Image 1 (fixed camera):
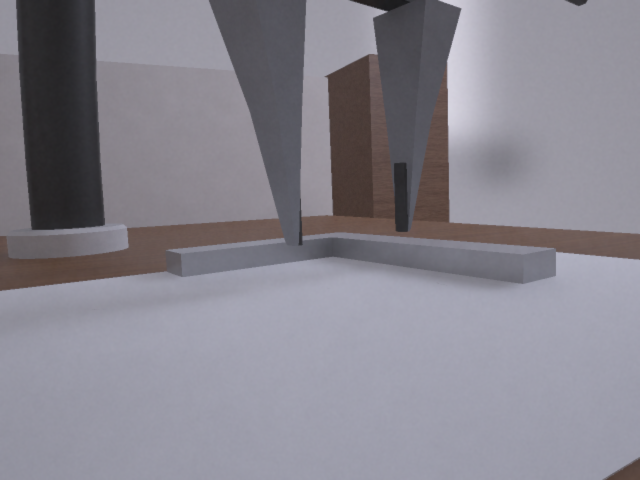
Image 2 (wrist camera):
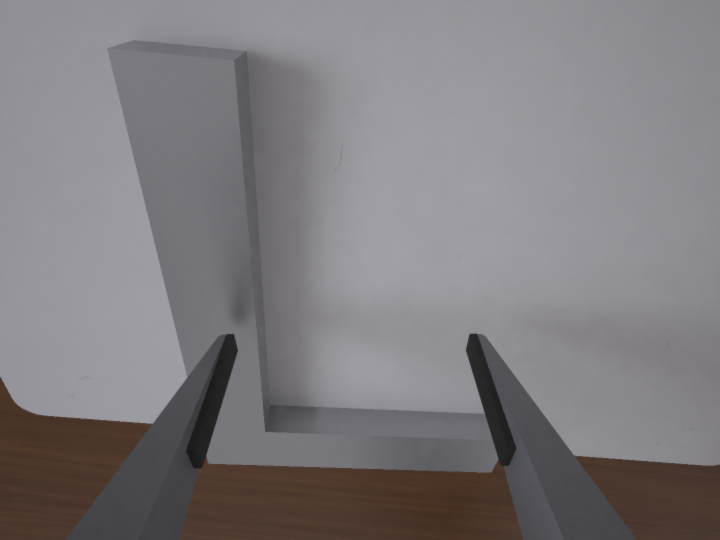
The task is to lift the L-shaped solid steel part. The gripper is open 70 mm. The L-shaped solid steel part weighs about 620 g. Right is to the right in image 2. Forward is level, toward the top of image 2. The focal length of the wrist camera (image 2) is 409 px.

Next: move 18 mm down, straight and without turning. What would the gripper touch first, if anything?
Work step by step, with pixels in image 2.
Path of the gripper's tip: [352, 341] to [352, 303]
Height above the table: 18 mm to 0 mm
After 6 mm, a finger hits the L-shaped solid steel part at [236, 335].
Answer: The L-shaped solid steel part
